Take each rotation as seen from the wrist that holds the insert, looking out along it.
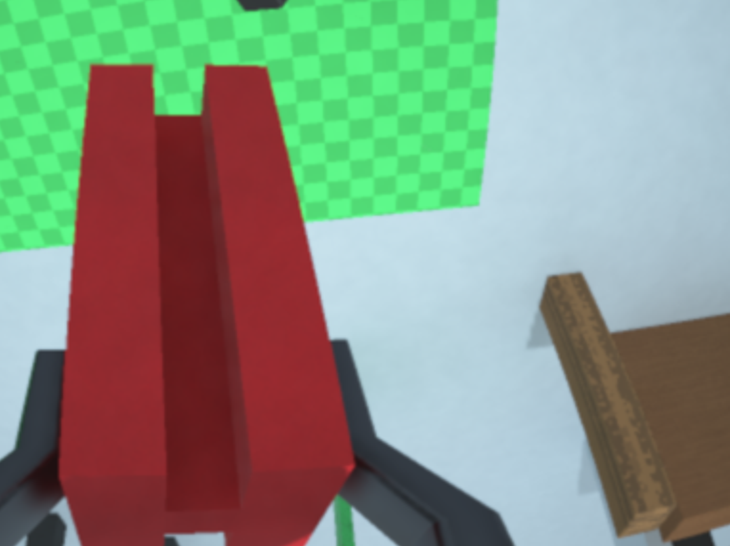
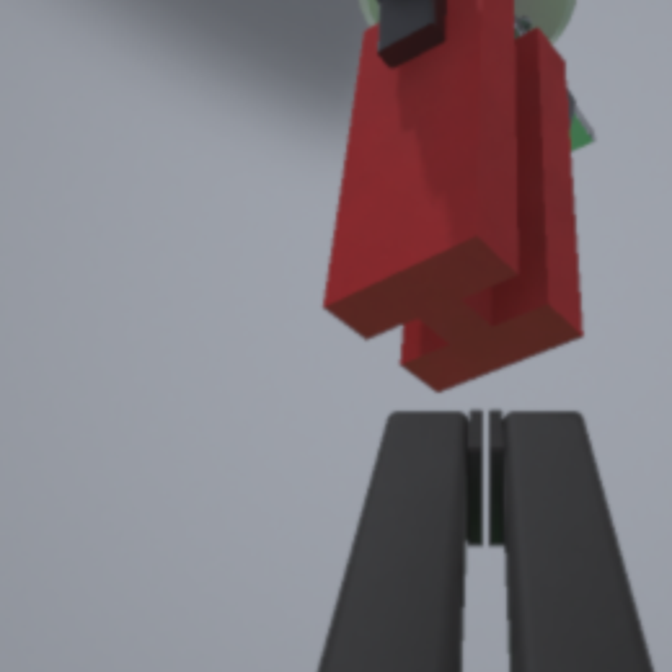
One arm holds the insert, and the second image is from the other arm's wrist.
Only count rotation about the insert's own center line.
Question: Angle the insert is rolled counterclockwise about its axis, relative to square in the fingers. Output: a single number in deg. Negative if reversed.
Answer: -4

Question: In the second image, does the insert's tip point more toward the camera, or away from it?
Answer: toward

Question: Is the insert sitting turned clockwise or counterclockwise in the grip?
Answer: clockwise
